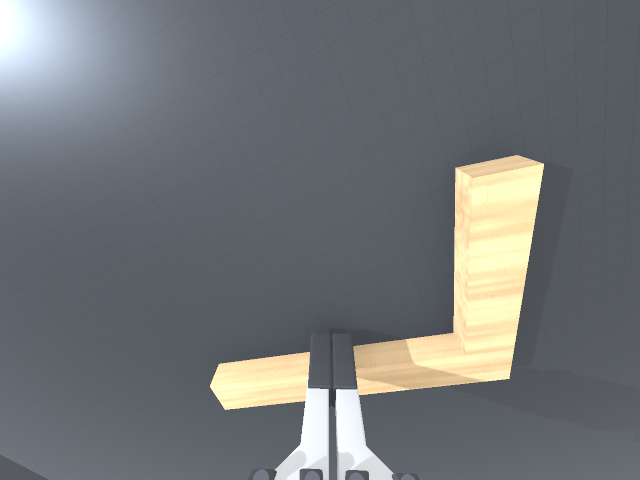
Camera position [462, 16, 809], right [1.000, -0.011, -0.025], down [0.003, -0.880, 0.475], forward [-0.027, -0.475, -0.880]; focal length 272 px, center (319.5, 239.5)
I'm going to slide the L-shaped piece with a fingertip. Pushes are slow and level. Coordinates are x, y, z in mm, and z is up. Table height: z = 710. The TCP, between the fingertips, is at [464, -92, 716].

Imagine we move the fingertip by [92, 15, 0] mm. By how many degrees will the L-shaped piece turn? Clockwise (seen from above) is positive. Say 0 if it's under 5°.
0
